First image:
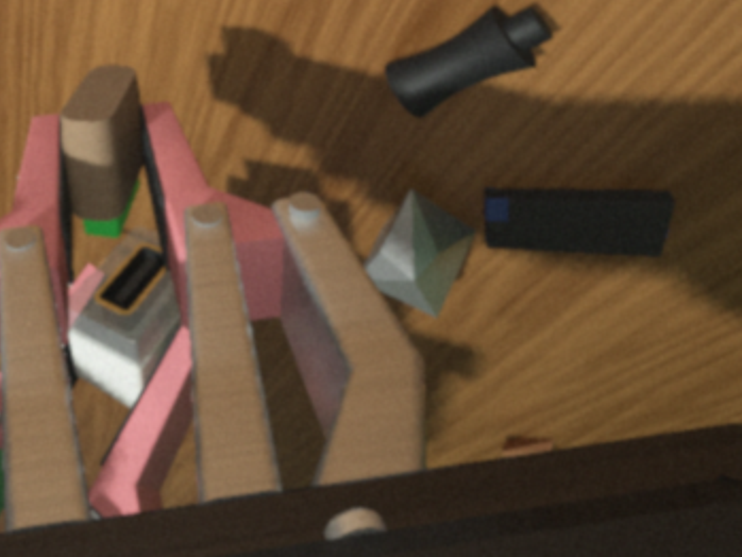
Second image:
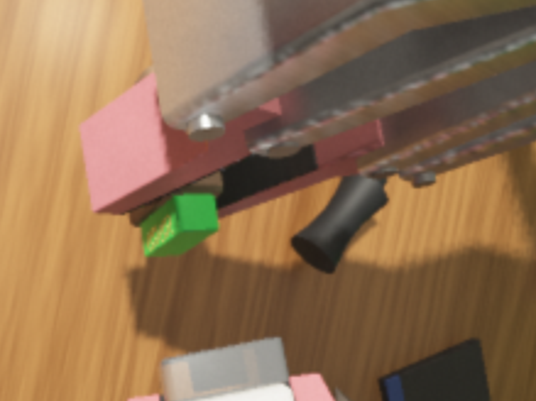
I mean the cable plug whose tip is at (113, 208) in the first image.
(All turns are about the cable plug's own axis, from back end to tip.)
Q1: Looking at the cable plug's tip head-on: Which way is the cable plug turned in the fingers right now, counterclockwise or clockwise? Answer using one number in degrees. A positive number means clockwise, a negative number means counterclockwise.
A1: -20
